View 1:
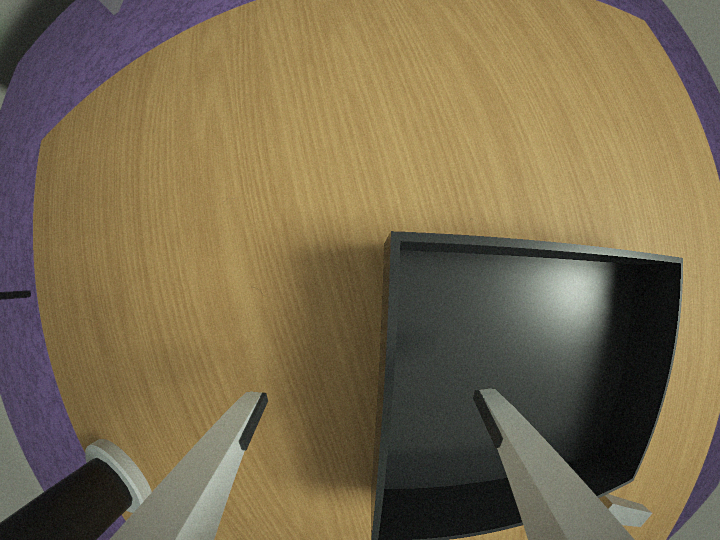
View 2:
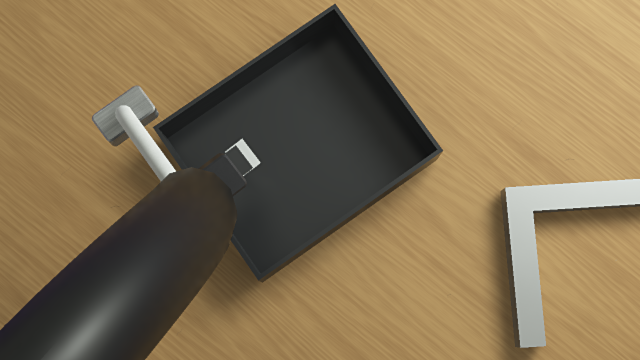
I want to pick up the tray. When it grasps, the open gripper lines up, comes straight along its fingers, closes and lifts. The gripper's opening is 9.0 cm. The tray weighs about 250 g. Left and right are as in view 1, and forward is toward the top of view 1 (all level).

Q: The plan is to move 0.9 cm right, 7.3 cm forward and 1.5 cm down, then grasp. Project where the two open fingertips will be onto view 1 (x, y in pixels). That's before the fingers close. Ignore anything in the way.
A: (292, 231) and (485, 229)

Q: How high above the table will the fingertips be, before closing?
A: 4.4 cm

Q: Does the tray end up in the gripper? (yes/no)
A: no

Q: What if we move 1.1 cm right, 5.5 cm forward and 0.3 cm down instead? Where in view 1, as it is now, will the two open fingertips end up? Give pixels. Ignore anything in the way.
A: (288, 272) and (500, 268)

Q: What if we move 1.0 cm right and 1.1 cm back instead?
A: (290, 419) and (490, 413)

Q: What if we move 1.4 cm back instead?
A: (270, 424) and (469, 421)

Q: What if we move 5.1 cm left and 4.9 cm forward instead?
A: (166, 283) and (355, 283)
